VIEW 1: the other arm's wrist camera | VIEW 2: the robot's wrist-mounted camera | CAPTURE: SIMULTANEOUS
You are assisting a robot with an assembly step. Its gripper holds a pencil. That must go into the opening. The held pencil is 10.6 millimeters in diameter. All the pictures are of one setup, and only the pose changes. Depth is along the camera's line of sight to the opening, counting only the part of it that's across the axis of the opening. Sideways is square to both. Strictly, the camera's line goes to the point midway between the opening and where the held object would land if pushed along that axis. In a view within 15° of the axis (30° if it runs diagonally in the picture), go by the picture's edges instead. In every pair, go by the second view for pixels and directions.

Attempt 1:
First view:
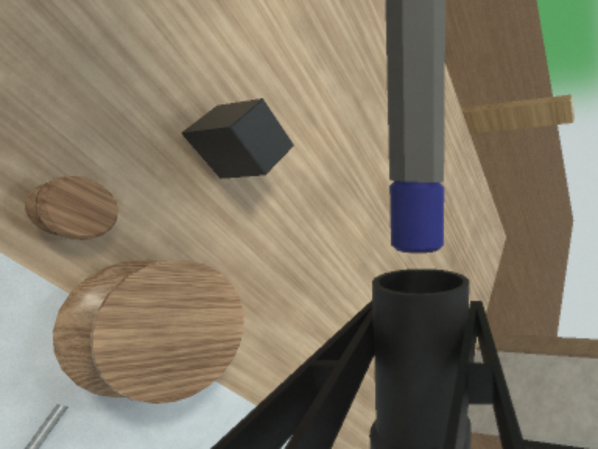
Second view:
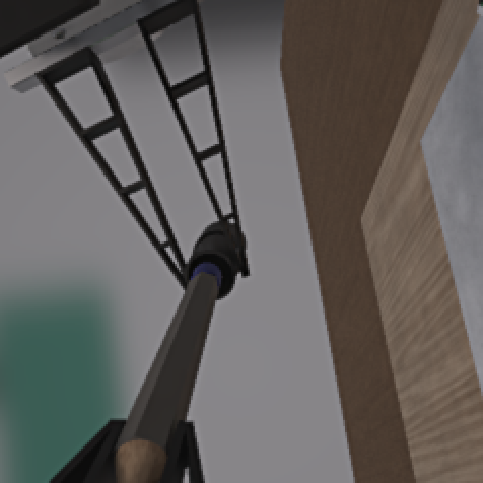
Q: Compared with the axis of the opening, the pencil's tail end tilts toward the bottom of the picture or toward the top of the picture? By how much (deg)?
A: 1 degree down
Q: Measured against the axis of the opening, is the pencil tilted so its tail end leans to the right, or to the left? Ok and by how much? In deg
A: 1 degree right
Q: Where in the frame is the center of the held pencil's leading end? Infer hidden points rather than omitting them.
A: (207, 276)
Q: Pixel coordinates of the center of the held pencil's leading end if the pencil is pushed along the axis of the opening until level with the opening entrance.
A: (209, 271)

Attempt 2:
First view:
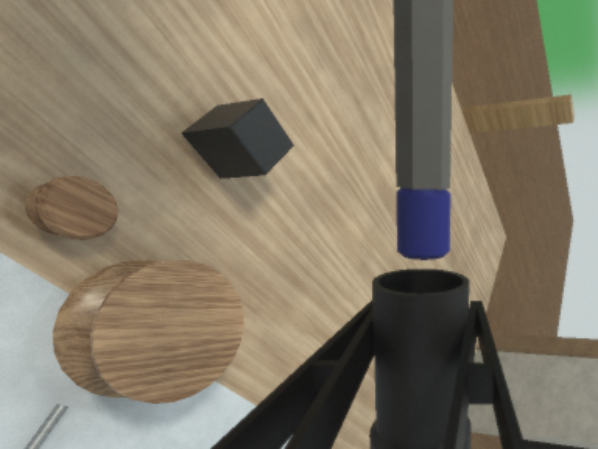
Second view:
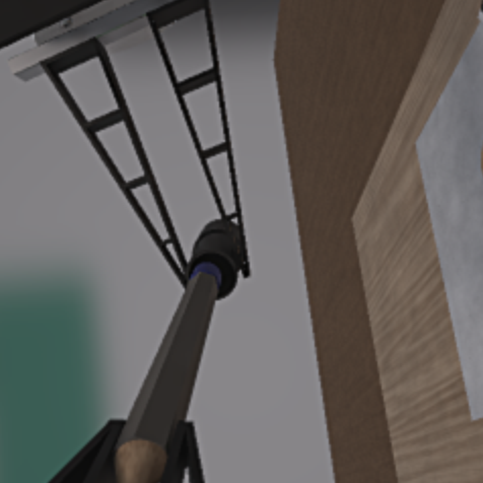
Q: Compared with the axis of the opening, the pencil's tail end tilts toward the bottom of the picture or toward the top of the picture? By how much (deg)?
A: 0 degrees
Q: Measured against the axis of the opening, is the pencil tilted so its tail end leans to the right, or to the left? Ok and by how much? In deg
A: 0 degrees
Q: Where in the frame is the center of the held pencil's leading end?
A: (207, 276)
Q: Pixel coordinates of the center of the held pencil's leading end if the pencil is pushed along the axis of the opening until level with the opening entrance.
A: (208, 272)

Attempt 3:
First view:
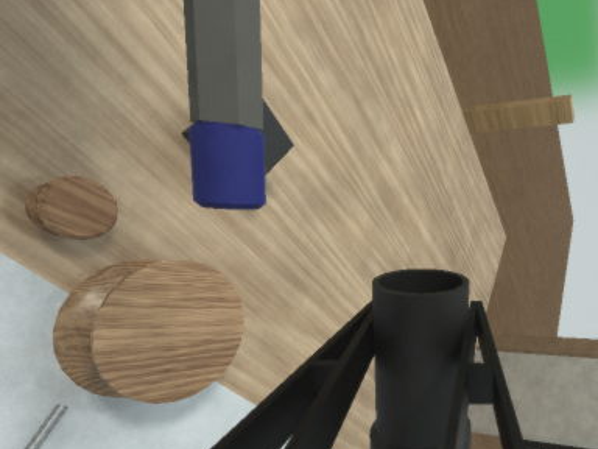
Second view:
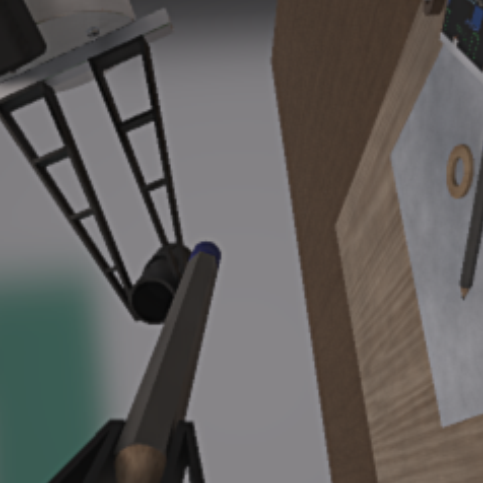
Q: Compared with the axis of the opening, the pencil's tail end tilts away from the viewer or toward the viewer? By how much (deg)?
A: 4 degrees away
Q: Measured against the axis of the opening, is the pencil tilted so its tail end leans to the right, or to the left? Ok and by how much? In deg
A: 2 degrees right
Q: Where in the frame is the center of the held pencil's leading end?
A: (206, 254)
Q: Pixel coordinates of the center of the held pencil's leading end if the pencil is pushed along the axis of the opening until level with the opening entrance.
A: (210, 246)
